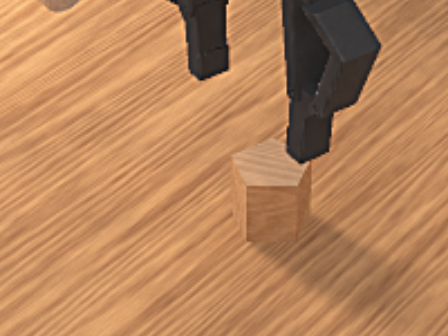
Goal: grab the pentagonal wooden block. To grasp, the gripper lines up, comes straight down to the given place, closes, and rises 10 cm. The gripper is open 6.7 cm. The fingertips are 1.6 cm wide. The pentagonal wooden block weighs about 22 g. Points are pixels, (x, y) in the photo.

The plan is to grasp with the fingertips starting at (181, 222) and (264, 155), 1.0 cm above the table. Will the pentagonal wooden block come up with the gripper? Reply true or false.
false
